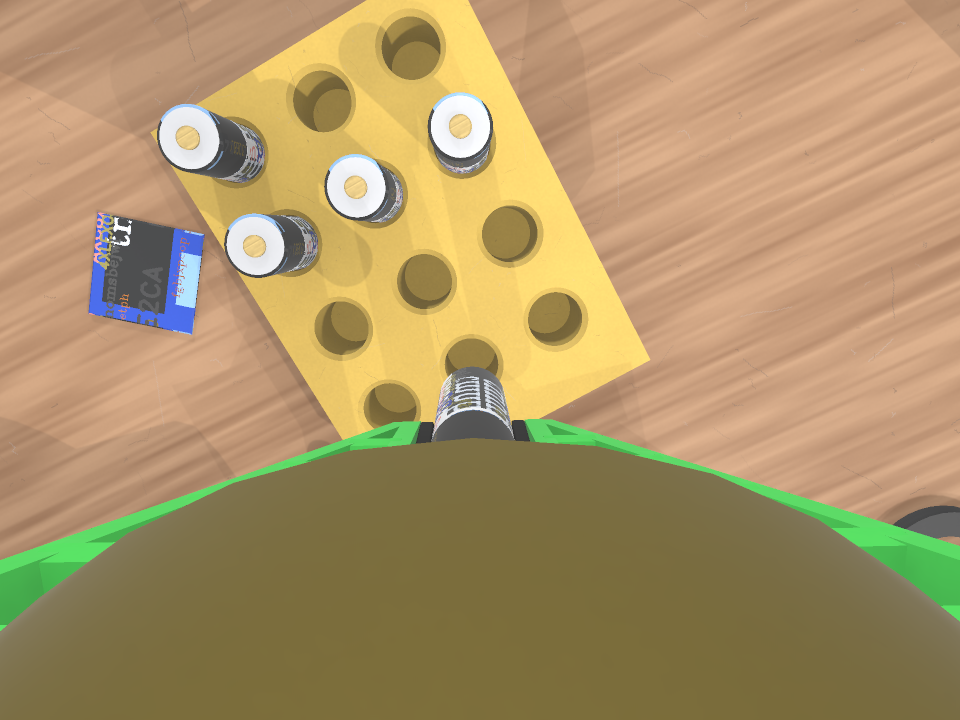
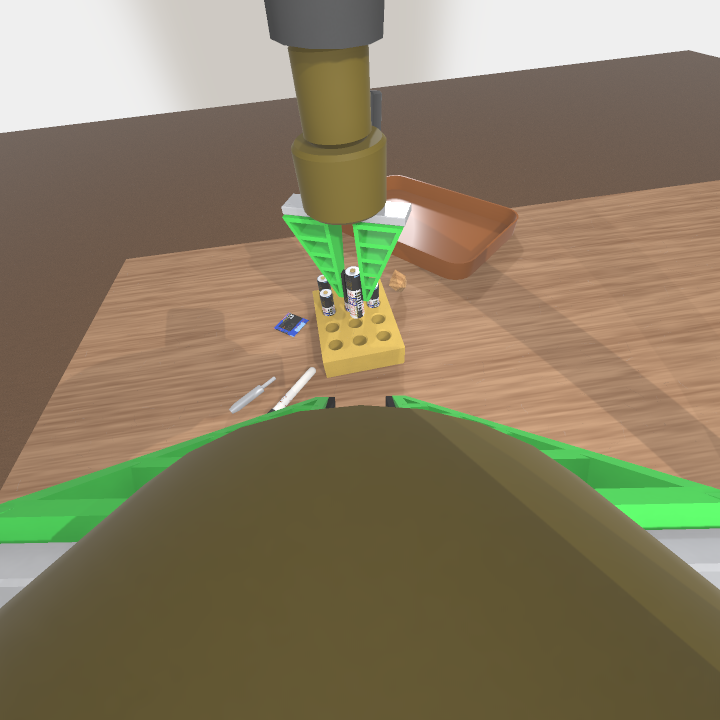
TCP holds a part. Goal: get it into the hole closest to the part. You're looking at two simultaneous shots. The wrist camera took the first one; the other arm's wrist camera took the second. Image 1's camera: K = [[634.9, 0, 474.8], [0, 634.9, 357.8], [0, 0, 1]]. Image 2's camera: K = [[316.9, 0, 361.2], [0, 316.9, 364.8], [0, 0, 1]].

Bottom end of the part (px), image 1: (472, 397)
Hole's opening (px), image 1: (471, 365)
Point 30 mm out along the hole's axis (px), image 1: (472, 393)
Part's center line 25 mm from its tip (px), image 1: (472, 434)
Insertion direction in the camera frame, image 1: [-0.01, -0.20, 0.98]
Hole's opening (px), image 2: (359, 339)
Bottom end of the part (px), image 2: (357, 313)
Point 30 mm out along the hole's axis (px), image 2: (357, 319)
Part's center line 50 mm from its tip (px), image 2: (352, 271)
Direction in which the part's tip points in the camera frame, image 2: [0.06, 0.60, 0.80]
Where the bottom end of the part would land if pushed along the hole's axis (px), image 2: (359, 338)
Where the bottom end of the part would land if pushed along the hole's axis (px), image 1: (471, 362)
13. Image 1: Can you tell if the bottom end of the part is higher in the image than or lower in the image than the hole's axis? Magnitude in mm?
Higher, 0.8 mm
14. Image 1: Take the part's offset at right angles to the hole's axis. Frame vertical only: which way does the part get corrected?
Toward the bottom
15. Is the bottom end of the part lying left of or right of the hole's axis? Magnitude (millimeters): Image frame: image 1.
0.0 mm
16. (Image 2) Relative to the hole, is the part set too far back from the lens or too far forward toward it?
Too far back from the lens, 0.7 mm.
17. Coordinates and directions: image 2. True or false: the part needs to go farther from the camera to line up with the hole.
False
